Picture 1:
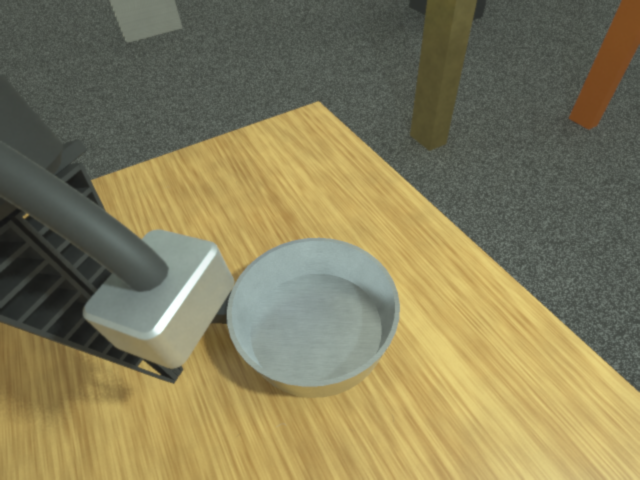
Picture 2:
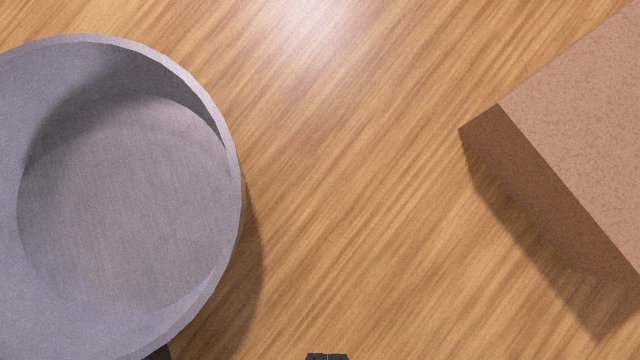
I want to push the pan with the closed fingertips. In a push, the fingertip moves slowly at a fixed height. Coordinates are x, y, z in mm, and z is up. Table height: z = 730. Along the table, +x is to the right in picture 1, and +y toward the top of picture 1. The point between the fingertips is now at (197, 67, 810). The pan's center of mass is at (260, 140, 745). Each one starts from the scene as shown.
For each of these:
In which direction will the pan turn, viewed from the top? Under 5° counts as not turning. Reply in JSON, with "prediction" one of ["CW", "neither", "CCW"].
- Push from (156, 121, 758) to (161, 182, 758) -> {"prediction": "CW"}
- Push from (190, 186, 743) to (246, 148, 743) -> {"prediction": "neither"}
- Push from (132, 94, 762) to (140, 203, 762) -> {"prediction": "CW"}
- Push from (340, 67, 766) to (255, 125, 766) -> {"prediction": "CW"}
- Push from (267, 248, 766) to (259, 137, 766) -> {"prediction": "neither"}
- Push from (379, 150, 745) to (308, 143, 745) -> {"prediction": "neither"}
